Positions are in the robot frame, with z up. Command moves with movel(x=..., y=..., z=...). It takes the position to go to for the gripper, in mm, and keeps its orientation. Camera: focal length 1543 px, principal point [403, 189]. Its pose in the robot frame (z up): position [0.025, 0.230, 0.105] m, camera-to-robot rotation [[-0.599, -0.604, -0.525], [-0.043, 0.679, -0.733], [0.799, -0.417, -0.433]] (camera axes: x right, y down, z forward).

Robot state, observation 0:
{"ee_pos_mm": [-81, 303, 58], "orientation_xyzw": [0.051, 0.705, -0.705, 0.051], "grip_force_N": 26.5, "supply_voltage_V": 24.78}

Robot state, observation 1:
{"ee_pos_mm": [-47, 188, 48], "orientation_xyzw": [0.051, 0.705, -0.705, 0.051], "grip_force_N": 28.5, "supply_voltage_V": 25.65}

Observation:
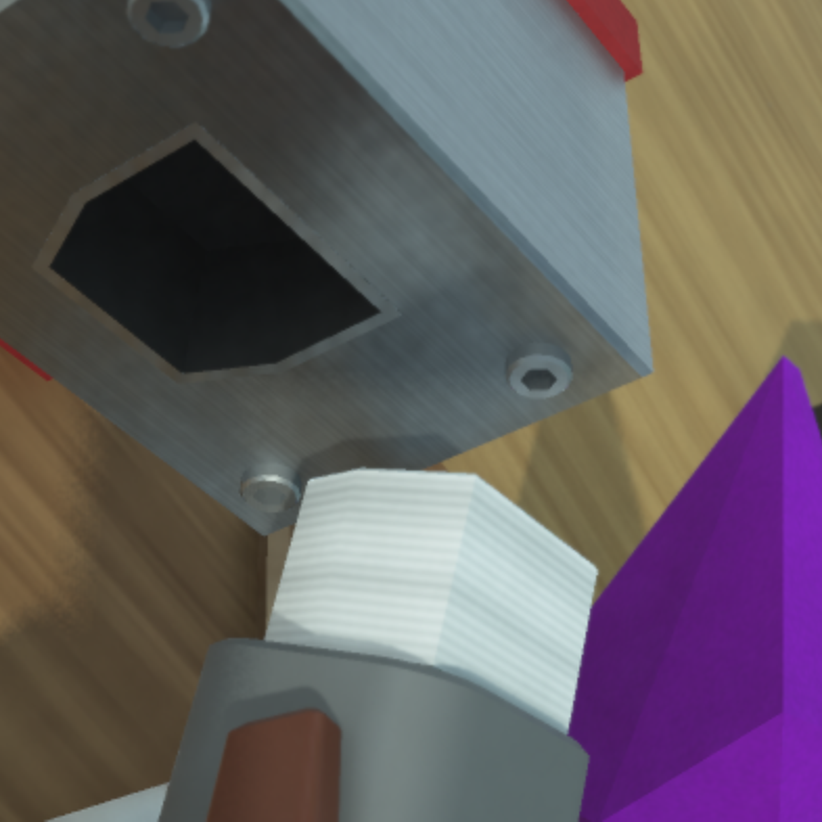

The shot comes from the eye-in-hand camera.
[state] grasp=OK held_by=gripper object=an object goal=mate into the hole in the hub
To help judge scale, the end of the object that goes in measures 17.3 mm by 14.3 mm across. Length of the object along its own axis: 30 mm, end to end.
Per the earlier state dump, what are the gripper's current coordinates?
[-47, 188, 48]

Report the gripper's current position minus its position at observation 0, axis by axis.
[34, -115, -10]

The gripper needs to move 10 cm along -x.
movel(x=-147, y=188, z=48)

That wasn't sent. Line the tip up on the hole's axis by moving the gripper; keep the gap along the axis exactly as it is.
movel(x=-26, y=188, z=44)
